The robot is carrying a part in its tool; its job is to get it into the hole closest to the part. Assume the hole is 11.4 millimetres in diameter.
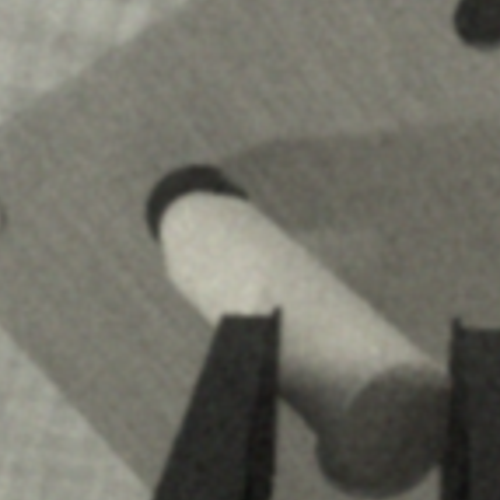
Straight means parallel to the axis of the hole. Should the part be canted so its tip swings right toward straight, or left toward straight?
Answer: Right
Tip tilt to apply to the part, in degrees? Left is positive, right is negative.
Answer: -17°
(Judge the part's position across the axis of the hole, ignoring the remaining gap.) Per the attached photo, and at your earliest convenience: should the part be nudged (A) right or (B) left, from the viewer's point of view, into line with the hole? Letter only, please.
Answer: A
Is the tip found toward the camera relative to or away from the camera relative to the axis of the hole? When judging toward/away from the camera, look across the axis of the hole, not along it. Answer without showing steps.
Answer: toward
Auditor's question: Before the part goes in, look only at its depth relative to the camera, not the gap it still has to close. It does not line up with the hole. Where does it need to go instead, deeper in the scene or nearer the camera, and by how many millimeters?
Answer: Deeper in the scene, 3 mm
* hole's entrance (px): [197, 212]
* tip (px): [194, 226]
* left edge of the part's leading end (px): [161, 237]
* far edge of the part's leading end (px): [200, 257]
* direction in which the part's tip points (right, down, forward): [-0.48, -0.29, 0.83]
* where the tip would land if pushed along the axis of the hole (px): [186, 186]
